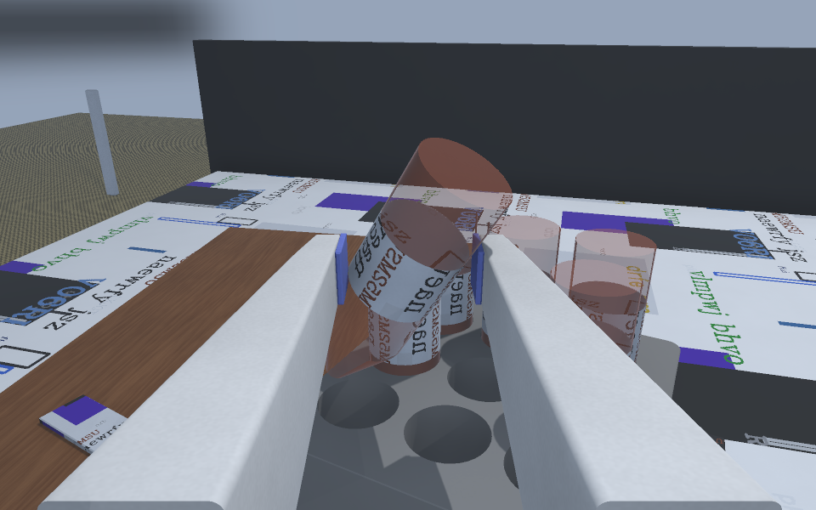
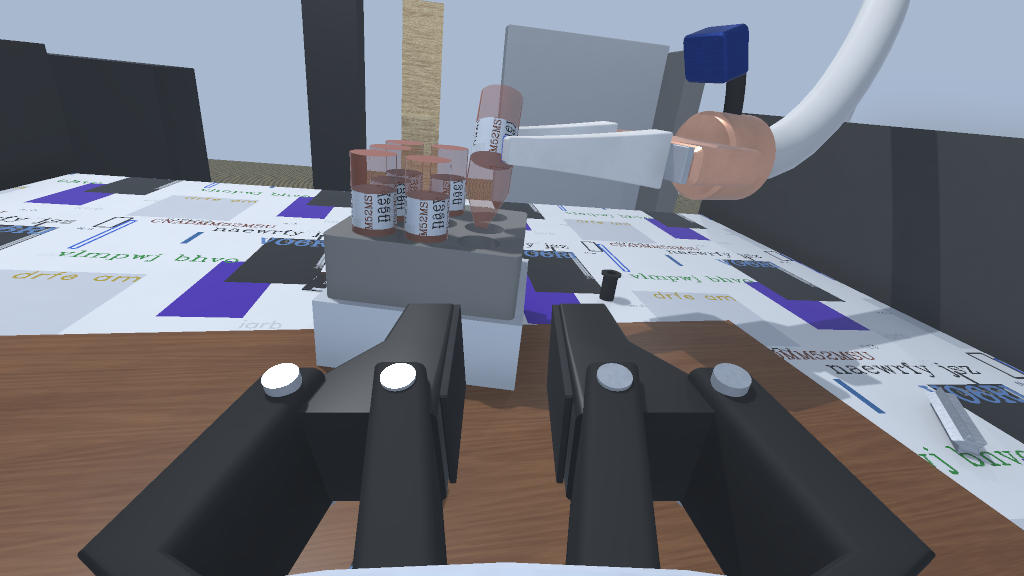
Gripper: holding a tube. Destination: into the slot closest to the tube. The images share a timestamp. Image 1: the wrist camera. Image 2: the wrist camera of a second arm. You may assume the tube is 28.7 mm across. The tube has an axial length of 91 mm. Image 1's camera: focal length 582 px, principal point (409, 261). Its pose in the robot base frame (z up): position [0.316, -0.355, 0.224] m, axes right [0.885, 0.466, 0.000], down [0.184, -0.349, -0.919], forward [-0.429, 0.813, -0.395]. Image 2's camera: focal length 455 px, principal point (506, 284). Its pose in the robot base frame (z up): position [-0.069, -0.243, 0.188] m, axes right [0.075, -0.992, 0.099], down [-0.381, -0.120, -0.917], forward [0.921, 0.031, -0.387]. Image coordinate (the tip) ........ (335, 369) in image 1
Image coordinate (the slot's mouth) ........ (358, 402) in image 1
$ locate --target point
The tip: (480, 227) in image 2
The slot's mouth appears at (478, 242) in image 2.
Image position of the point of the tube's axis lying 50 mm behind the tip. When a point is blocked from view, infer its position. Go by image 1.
(397, 276)
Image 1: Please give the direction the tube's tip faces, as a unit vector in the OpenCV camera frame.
[-0.45, 0.68, 0.58]
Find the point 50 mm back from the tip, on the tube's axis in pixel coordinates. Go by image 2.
(492, 154)
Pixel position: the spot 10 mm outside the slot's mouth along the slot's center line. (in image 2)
(479, 227)
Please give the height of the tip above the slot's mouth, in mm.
12 mm
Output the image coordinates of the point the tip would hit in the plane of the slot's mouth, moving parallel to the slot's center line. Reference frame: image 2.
(479, 246)
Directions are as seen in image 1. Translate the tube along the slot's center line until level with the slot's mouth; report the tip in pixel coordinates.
(337, 398)
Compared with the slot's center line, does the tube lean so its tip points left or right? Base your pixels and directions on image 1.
Left
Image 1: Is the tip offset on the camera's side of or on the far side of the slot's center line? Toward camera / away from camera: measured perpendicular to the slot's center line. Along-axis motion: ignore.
Far side
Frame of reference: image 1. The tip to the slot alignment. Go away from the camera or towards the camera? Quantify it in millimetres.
Towards, 3 mm
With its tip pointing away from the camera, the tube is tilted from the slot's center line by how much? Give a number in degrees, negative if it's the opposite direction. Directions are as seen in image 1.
20.8
